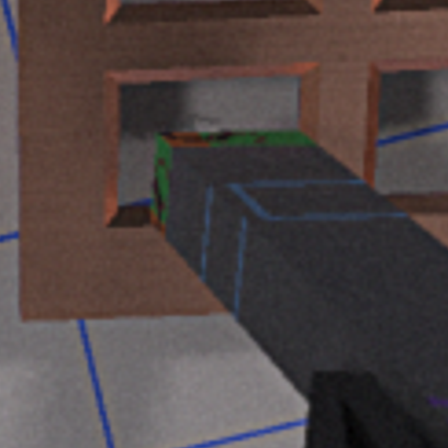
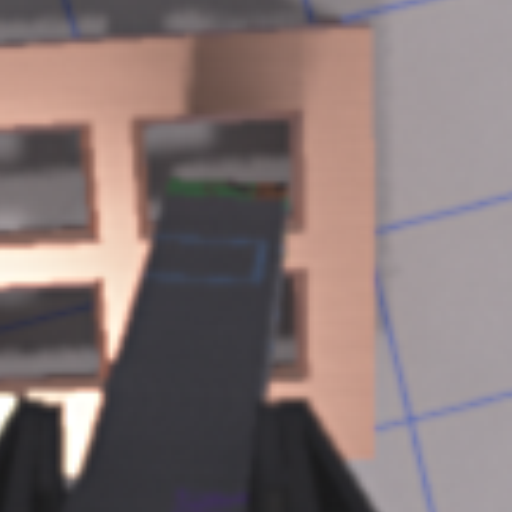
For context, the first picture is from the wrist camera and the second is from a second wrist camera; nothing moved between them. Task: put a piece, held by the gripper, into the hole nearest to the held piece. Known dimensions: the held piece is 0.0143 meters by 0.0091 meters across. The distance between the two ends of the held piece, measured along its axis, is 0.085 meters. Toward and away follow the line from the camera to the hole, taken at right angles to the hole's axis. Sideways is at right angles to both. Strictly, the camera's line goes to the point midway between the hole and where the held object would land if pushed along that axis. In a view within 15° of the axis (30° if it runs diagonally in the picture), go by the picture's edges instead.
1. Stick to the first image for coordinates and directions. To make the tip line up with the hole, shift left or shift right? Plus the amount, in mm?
Right, 0.4 mm
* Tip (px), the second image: (228, 215)
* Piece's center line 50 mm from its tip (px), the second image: (185, 414)

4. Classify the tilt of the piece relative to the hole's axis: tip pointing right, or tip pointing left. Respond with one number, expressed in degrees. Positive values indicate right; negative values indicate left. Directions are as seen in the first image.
-6

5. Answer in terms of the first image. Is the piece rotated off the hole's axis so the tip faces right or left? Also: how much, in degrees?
Left, 6°
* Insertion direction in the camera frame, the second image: [0.00, -0.42, 0.91]
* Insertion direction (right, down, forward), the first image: [0.03, -0.37, 0.93]
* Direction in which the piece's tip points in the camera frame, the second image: [0.12, -0.42, 0.90]
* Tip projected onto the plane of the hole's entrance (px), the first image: (204, 143)
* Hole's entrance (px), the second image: (219, 176)
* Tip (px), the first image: (224, 175)
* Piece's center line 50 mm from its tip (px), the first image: (408, 351)
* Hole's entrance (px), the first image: (211, 146)
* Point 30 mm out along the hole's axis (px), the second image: (228, 270)
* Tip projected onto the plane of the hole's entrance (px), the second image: (225, 179)
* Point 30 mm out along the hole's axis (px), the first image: (263, 231)
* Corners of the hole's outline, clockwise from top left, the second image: (143, 129), (291, 122), (294, 222), (149, 229)
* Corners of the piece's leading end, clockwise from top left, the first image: (156, 132), (299, 129), (290, 218), (150, 221)
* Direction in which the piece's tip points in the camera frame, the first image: [-0.09, -0.37, 0.92]
